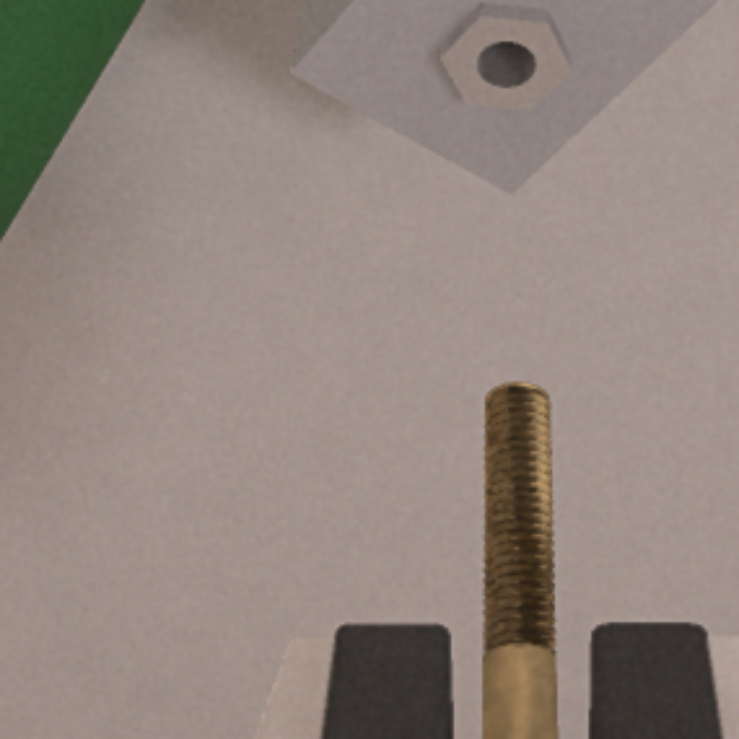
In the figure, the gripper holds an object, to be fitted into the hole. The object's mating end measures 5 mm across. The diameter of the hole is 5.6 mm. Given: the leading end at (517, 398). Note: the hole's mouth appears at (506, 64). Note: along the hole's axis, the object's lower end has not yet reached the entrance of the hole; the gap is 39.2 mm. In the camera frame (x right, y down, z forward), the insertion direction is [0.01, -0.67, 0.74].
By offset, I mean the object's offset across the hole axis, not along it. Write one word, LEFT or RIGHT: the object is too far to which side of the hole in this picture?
RIGHT
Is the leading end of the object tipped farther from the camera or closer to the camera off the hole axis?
Closer
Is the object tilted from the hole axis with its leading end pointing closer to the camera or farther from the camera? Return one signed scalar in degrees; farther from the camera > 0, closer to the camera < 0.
-6
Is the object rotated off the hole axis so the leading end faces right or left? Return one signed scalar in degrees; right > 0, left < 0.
0
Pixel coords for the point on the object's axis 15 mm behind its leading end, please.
(519, 586)
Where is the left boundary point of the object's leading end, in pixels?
(485, 398)
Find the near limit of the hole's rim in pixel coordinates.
(506, 41)
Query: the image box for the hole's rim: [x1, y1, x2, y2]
[476, 41, 536, 87]
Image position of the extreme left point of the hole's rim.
(476, 65)
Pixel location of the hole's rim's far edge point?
(506, 87)
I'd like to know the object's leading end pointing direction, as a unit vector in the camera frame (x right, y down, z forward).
[0.01, -0.74, 0.67]
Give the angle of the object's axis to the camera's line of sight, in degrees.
57
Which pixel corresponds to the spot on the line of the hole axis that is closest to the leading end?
(506, 399)
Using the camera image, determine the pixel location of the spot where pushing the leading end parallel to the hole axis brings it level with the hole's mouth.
(515, 63)
